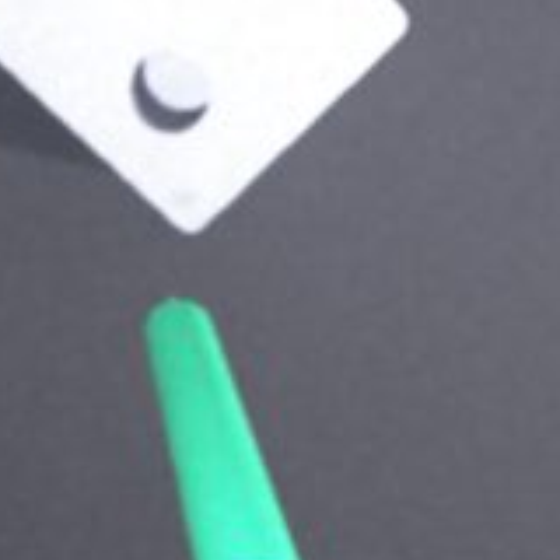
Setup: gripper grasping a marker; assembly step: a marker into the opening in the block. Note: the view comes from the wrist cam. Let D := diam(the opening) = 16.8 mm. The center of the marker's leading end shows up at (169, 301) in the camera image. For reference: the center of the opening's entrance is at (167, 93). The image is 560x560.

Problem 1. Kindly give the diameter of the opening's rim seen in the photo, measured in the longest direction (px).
85 px
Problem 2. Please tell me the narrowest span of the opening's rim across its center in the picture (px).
78 px
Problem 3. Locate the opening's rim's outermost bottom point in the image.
(172, 133)
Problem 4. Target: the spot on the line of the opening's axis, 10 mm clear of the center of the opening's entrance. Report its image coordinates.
(162, 101)
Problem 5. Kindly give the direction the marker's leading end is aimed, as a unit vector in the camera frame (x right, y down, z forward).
[-0.32, -0.37, 0.87]
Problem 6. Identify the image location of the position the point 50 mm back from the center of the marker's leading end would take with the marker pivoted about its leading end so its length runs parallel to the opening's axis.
(141, 385)
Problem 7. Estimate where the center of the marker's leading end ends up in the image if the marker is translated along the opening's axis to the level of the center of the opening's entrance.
(170, 298)
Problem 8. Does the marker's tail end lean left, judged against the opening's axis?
No
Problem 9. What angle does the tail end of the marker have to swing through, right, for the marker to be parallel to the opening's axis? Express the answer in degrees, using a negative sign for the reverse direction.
-11
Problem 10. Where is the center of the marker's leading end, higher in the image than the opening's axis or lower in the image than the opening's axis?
Lower
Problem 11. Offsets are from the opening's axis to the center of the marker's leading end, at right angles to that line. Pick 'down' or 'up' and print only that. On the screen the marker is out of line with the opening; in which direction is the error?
down
